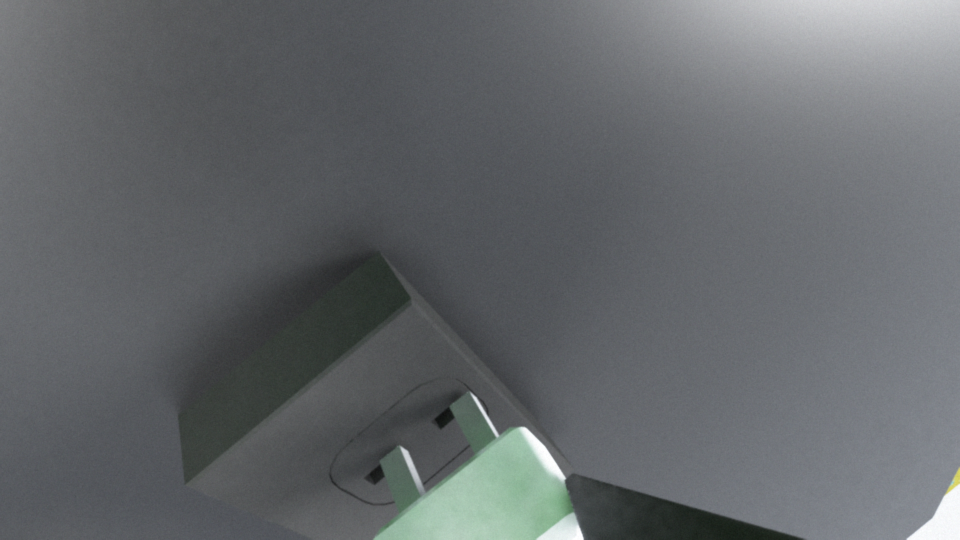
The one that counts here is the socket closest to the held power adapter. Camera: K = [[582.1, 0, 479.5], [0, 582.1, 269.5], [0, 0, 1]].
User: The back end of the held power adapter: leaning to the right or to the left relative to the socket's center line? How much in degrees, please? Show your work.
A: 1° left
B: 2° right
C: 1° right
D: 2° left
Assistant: Tip at [427, 427]
30 mm back along its center line: [477, 529]
If it were straight, that would be at [481, 525]
The difference has a component of 6.0 px to the left
At about 4.8 px/mm, that's 6.0 / 4.8 = 1.2 mm
Its back end leans asin(1.2 / 30) = 2° that way, so its tip points to the right
Final answer: D

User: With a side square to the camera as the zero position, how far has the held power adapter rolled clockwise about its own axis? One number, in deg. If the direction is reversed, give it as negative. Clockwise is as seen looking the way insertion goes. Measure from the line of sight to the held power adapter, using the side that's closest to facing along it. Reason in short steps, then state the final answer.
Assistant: Across its tip, its midline runs from [383, 462] to [472, 393]
Square to the camera, that would run from [376, 455] to [477, 401]
So it's rolled about 16° anticlockwise
Final answer: -16

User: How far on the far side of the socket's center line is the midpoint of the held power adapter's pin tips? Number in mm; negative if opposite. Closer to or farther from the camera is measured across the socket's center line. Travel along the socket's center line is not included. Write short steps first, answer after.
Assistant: Tip at [427, 427], socket at [413, 444]
Gap along the axis ≈ 0.8 mm
Pushed straight in, it lands at [426, 425]
Its miss has a component of 9.8 px nearer to the camera
Scale that way ≈ 2.47 px/mm
Offset = 9.8 / 2.47 = 4.0 mm
Final answer: -4.0
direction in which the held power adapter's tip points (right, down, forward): [-0.42, -0.53, 0.74]
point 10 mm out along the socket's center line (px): [428, 474]
